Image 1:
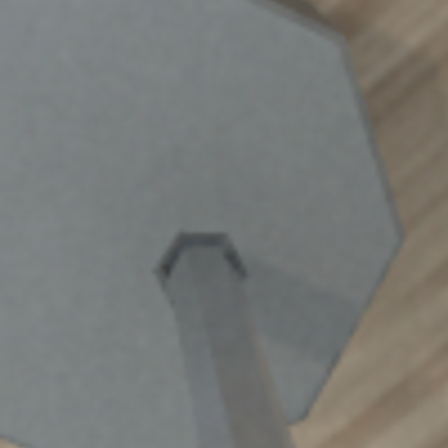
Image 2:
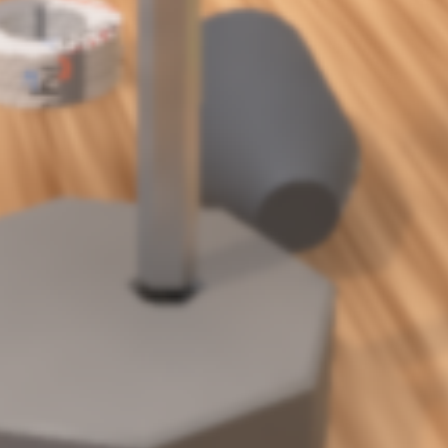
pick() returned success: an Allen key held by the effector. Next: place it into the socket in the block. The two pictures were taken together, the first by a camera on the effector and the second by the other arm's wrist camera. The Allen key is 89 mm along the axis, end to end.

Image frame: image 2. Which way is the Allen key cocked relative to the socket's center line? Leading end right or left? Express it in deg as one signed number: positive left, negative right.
0
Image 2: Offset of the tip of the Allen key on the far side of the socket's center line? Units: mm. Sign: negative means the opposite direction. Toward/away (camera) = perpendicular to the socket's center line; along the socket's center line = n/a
+0.1
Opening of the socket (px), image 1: [200, 272]
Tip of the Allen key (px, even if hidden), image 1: [202, 275]
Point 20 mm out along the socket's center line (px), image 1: [213, 324]
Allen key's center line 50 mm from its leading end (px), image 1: [243, 429]
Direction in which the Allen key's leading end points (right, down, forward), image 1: [0.04, -0.23, 0.97]
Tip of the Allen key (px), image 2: [166, 278]
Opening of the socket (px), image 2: [166, 286]
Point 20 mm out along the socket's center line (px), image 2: [166, 172]
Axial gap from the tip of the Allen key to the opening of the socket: 1.3 mm
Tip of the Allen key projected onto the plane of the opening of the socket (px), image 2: [166, 285]
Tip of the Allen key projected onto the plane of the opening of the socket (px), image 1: [201, 272]
